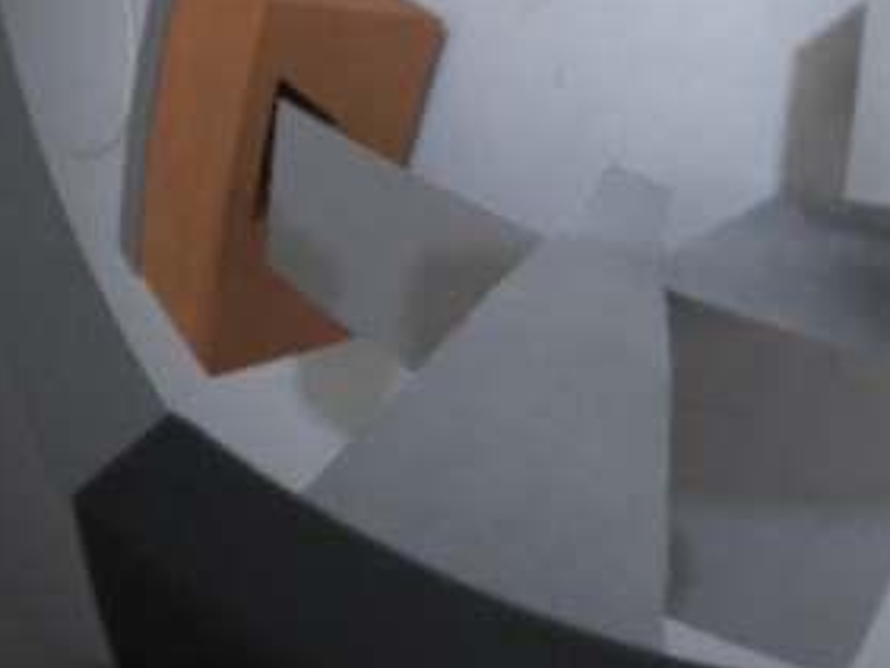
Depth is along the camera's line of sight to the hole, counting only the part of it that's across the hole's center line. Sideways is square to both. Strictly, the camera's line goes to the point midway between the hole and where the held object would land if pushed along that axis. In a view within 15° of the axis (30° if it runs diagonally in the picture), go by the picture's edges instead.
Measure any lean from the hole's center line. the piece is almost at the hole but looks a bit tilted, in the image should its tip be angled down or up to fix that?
its tip should be angled up.
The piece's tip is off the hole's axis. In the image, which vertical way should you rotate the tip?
Up
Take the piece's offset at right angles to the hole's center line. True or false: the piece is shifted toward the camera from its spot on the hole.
True
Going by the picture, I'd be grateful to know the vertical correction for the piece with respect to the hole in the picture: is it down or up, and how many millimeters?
Up, 3.4 mm
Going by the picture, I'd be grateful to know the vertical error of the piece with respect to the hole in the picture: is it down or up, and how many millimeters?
Down, 3.4 mm
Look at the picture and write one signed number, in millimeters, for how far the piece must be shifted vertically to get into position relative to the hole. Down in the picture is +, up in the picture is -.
-3.4 mm
